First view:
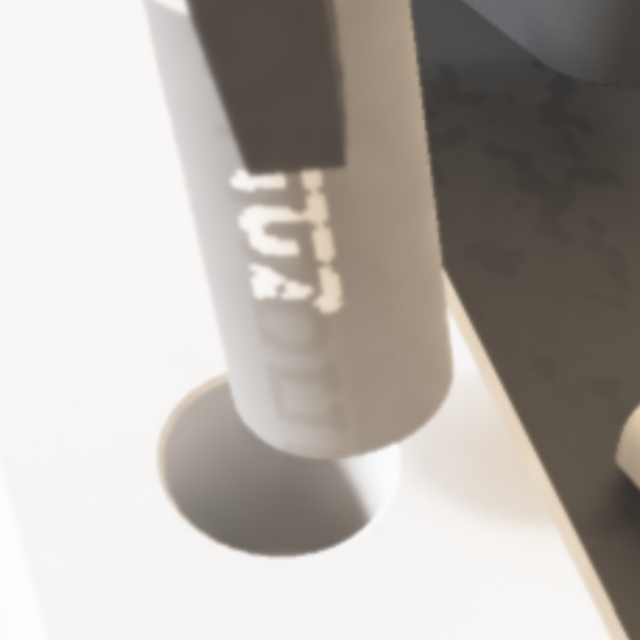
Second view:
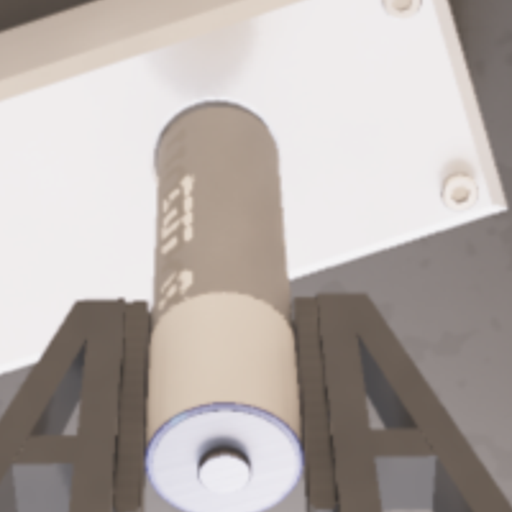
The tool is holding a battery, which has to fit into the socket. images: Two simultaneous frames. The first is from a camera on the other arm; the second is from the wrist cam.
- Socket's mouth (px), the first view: (278, 457)
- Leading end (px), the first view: (343, 377)
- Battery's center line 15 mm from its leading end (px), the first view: (312, 205)
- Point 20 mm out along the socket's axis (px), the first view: (298, 251)
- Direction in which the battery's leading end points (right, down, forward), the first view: [0.13, 0.74, 0.66]
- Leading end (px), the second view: (218, 156)
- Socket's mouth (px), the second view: (215, 158)
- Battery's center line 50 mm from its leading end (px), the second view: (224, 464)
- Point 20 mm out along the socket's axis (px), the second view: (226, 226)
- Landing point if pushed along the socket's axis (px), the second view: (214, 131)
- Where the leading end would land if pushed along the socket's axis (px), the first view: (333, 458)
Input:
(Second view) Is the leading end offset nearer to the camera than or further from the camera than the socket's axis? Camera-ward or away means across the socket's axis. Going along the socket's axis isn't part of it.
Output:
Nearer
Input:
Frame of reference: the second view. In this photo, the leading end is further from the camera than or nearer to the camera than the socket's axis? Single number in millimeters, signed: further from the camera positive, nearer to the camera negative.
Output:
-3.6
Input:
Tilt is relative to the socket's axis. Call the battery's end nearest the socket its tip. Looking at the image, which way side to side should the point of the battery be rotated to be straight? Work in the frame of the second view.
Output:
Left
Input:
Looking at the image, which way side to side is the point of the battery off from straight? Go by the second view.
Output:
Right
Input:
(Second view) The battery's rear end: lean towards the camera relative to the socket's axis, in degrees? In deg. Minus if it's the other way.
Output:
-11
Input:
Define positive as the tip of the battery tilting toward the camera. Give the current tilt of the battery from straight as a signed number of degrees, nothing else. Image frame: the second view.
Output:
11
